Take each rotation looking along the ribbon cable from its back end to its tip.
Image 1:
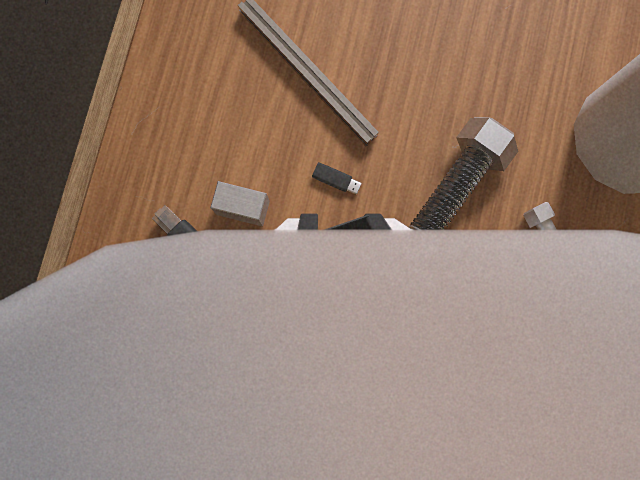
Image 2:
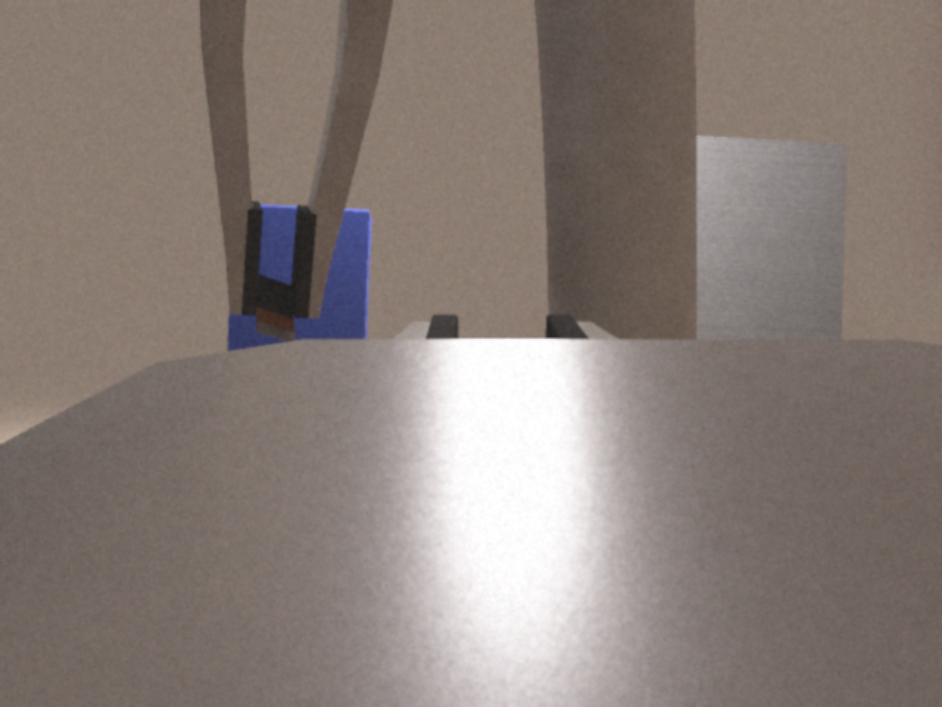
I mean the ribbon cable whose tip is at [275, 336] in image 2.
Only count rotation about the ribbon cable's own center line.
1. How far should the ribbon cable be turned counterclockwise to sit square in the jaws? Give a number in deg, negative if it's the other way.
-24
